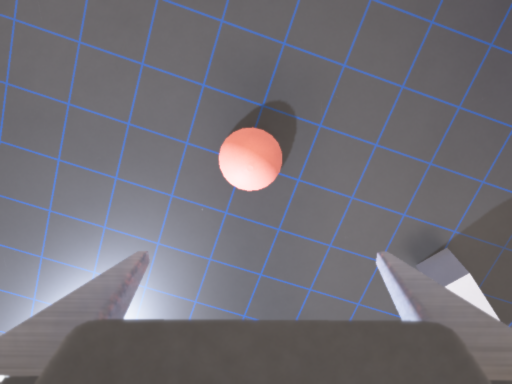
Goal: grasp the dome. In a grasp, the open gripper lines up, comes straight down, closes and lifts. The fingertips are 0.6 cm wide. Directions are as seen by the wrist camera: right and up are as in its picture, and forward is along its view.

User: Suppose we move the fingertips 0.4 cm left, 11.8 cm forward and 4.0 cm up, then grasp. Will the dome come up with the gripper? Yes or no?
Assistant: No

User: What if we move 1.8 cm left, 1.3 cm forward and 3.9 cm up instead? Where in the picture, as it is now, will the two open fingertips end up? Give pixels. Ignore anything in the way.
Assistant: [110, 152] and [319, 152]

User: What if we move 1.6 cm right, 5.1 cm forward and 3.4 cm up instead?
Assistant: [209, 170] and [378, 170]

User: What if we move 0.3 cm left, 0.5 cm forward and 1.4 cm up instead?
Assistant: [144, 216] and [364, 216]
